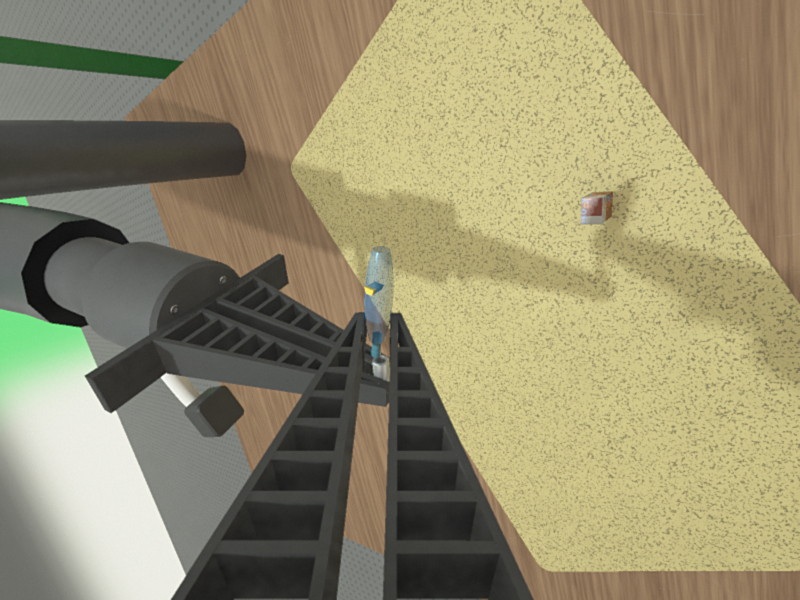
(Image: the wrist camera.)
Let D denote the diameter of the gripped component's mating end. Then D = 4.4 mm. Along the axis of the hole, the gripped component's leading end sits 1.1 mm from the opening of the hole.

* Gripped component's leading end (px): (376,354)
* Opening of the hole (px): (380,359)
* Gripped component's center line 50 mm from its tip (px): (380,258)
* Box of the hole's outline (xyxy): [375, 356, 385, 363]
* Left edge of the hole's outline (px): (375,360)
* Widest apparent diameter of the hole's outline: 11 px
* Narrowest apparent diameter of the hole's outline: 7 px
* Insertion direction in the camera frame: [0.06, 0.85, 0.52]
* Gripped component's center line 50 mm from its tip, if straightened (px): (365,259)
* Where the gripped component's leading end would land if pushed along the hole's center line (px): (376,356)

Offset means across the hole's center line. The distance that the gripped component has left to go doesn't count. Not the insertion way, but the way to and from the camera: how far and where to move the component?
2.8 mm closer to the camera

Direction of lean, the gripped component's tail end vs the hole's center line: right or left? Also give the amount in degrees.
Right, 7°

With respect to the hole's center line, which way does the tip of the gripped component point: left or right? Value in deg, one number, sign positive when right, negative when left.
-7

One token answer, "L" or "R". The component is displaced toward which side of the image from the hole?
L

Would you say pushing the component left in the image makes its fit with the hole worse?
Yes
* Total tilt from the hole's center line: 7°
